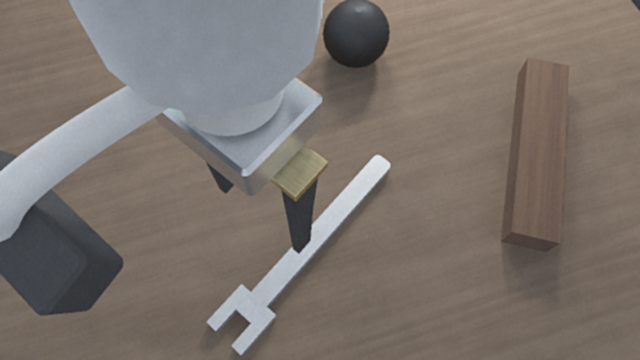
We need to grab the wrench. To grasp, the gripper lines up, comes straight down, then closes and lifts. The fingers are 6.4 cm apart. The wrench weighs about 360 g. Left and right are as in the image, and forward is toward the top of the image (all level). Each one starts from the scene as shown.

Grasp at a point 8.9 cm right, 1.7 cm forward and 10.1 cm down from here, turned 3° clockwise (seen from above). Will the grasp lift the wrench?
No

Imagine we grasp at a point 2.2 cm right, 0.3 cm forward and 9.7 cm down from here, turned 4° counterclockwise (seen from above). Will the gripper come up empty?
No.

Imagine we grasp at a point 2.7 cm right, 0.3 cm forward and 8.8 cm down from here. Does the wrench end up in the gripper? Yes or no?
No
